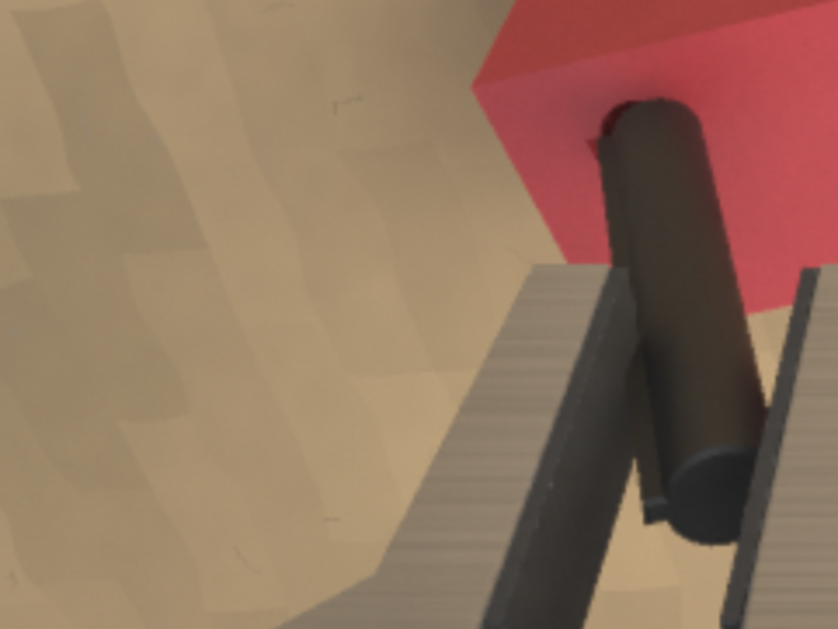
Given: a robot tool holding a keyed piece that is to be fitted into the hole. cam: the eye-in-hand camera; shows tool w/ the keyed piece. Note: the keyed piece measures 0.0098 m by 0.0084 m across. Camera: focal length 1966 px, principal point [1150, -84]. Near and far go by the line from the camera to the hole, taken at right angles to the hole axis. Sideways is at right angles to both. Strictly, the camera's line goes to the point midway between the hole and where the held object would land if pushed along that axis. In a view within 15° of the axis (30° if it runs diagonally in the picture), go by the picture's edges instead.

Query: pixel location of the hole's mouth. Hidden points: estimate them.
[645, 137]

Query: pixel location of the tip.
[657, 136]

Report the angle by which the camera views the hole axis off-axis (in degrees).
39

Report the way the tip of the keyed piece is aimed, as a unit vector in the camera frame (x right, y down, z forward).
[-0.31, -0.35, 0.88]

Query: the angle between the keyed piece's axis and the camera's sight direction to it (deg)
27

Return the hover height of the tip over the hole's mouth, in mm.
2.9

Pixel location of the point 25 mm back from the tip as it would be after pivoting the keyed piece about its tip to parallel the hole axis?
[592, 316]

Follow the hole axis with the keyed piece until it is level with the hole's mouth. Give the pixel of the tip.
[663, 118]

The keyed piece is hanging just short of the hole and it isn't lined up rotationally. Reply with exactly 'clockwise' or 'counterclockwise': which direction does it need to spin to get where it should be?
counterclockwise

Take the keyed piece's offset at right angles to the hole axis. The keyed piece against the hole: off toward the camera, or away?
toward the camera

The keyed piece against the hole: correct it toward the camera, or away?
away

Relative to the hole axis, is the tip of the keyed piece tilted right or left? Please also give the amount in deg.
13 deg left

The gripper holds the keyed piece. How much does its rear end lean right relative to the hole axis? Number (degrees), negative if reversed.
+13

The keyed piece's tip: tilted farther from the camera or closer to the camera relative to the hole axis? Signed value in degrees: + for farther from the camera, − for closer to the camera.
+15

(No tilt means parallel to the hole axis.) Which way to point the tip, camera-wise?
Toward the camera.
